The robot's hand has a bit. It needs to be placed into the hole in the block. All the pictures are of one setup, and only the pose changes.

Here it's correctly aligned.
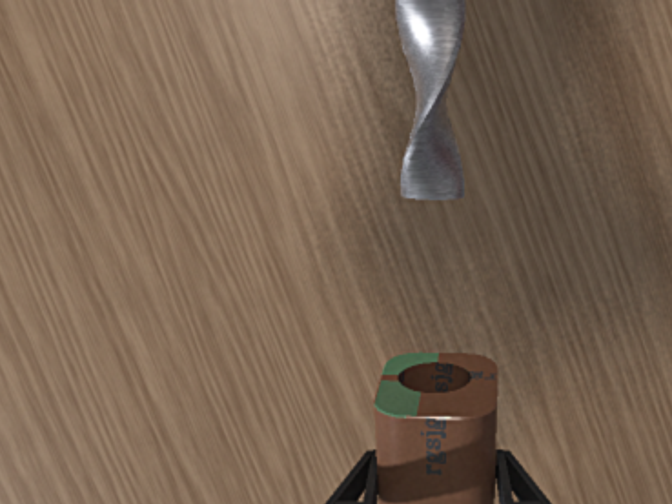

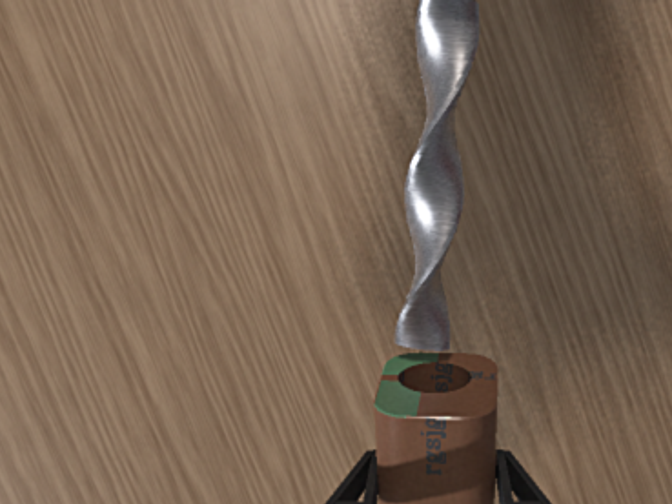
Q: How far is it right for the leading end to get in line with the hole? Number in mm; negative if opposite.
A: +2.5
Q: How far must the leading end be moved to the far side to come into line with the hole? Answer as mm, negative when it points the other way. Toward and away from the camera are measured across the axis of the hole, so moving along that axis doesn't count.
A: -8.0
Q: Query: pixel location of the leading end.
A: (421, 345)
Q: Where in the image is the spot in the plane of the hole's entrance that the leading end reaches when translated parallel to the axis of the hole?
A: (422, 361)
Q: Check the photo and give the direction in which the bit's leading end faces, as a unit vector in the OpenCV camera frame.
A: [-0.09, 0.91, 0.40]
